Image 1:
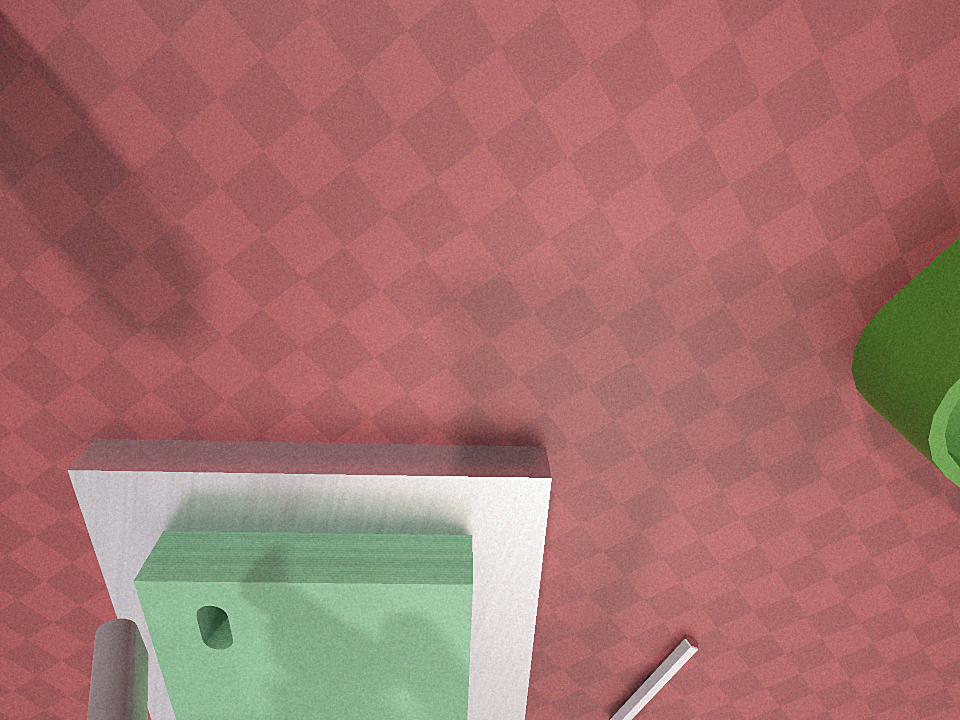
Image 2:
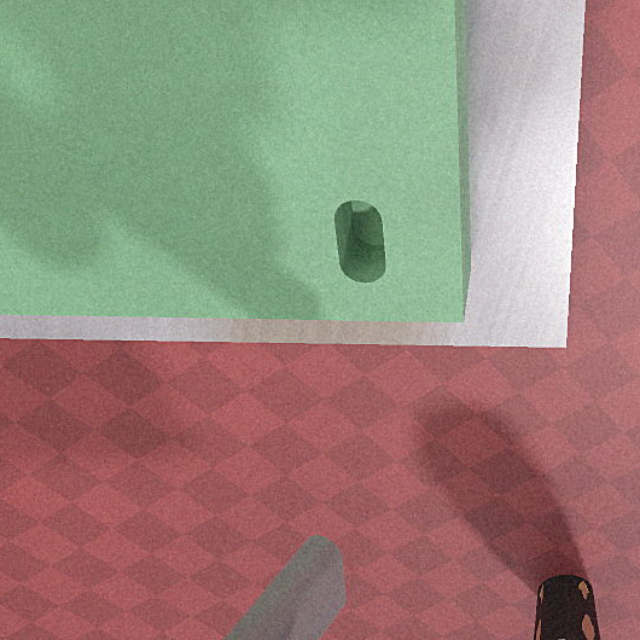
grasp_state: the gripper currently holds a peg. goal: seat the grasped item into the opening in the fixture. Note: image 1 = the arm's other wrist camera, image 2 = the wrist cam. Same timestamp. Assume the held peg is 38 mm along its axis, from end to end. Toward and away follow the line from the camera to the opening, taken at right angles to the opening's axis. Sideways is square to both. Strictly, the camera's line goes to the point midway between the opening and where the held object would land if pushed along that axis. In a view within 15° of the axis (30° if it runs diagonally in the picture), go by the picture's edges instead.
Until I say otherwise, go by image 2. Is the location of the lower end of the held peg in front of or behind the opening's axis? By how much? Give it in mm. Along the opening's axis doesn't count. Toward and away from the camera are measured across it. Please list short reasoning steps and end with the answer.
Image 2: leading end at (326, 571), opening at (360, 242)
Image 1: leading end at (122, 645), opening at (214, 628)
Let g be the gap along the axis, d the offset away from image 2's camera, and s the offset to the right in image 2
s ≈ 7.6 mm
In image 2 it looks 36.3 mm out along the axis: 0.57 g + 0.82 d - 0.06 s = 36.3
In image 1 it looks 5.0 mm out along the axis: 0.8 g - 0.59 d + 0.06 s = 5.0
Solving: g = 25.6 mm, d = 27.0 mm
Answer: 27.0 mm behind
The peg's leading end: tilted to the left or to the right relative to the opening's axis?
Right
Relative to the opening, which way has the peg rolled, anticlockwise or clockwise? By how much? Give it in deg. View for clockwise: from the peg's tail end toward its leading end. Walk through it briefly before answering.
Across its leading end, its midline runs from (308, 564) to (344, 578)
Matched to the opening, that would run from (308, 564) to (344, 578)
So it's rolled about 0°
Answer: 0 degrees
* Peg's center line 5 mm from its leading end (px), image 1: (121, 679)
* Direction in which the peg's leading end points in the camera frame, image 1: [-0.38, -0.52, 0.76]
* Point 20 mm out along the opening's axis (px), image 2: (320, 347)
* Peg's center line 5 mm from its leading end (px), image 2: (298, 608)
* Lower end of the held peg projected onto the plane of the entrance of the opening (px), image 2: (369, 409)
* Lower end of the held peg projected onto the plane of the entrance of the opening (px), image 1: (195, 514)
